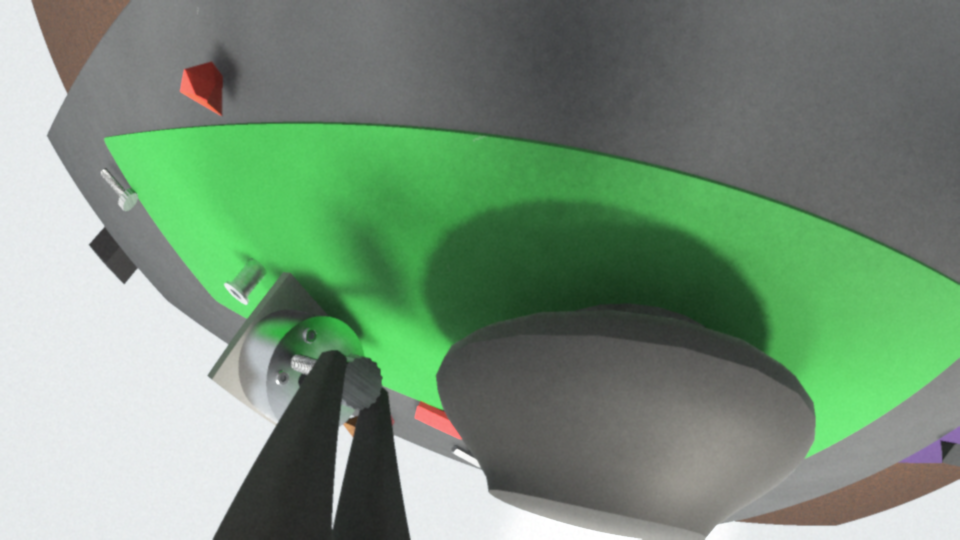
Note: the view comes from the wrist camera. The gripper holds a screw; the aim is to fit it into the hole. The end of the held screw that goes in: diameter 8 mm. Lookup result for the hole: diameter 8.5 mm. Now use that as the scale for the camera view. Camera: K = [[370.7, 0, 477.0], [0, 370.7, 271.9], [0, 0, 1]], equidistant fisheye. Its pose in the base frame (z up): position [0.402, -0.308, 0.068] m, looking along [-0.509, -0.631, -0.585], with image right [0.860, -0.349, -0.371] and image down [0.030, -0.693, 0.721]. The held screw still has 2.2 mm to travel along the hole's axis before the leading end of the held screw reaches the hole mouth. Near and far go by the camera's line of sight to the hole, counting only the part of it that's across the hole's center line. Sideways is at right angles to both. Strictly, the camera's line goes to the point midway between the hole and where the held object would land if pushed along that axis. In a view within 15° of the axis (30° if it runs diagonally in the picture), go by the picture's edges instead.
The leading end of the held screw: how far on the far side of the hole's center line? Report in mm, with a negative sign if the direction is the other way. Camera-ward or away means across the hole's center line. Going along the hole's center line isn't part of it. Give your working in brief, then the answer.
Tip at x=298, y=362, hole at x=305, y=380
Gap along the axis ≈ 2.2 mm
Pushed straight in, it lands at x=295, y=361
Its miss has a component of 16.0 px nearer to the camera
Scale that way ≈ 1.76 px/mm
Offset = 16.0 / 1.76 = 9.1 mm
Answer: -9.1

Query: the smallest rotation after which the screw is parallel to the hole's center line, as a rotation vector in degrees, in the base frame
[0, 1, -6]

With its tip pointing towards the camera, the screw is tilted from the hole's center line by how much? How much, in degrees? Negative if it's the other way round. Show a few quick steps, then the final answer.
Tip at x=298, y=362
30 mm back along its center line: x=332, y=374
If it were straight, that would be at x=338, y=377
The difference has a component of 6.3 px nearer to the camera
At about 1.95 px/mm, that's 6.3 / 1.95 = 3.2 mm
Its back end leans asin(3.2 / 30) = 6° that way, so its tip points further from the camera
Answer: -6

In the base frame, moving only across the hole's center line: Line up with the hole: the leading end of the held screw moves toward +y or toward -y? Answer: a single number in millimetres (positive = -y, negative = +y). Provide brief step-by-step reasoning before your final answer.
Move toward the bottom of the picture ≈ 6.7 mm, along [0.00, -0.26, 0.97]
Move further from the camera ≈ 9.1 mm, along [0.00, -0.97, -0.26]
y: 6.7 × -0.26 + 9.1 × -0.97 = -10.6 mm
Answer: 10.6

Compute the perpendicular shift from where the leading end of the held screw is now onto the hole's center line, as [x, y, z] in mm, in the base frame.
[0.0, -10.5, 4.1]
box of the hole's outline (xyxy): [298, 372, 312, 389]
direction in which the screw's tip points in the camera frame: [-0.81, 0.03, 0.58]
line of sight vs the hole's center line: 36°
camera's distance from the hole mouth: 18.1 cm
